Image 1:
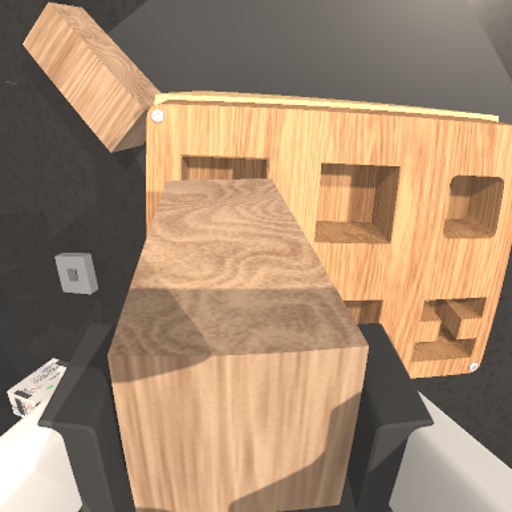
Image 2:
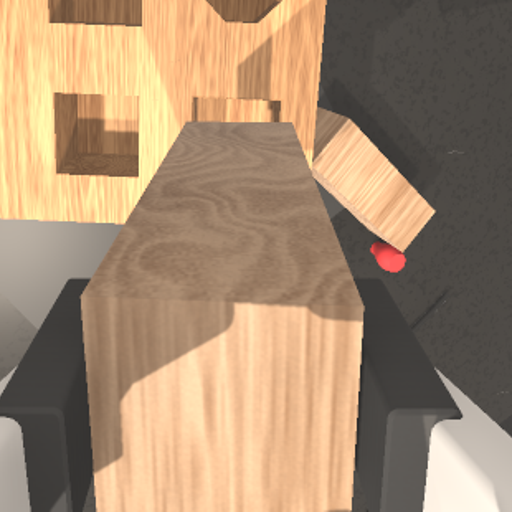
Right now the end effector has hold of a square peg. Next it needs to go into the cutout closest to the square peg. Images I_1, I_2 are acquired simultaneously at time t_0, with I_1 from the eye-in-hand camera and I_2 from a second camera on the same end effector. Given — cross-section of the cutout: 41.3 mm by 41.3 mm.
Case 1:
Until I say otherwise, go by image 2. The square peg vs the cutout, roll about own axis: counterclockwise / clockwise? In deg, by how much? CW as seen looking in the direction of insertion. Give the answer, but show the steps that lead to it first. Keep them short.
Across its tip, its midline runs from (187, 171) to (290, 173)
Matched to the cutout, that would run from (187, 169) to (290, 175)
So it's rolled about 3° counterclockwise
Final answer: 3° counterclockwise

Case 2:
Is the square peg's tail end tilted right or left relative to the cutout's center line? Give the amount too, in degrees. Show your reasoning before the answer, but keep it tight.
Tip at (238, 172)
50 mm back along its center line: (234, 228)
If it were straight, that would be at (244, 229)
The difference has a component of 9.9 px left
At about 3.47 px/mm, that's 9.9 / 3.47 = 2.9 mm
Its tail end leans asin(2.9 / 50) = 3° that way, so its tip points right
Final answer: 3° left
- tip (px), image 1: (219, 229)
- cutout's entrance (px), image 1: (222, 199)
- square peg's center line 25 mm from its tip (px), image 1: (222, 253)
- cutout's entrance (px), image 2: (235, 141)
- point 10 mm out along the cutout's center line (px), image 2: (236, 147)
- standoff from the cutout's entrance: 44.8 mm
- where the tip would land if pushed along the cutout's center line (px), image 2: (235, 141)
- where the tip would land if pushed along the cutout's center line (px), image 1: (222, 199)

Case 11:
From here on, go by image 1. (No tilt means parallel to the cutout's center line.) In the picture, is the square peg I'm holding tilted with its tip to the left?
Yes

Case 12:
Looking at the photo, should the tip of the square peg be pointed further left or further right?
It should be pointed further right.
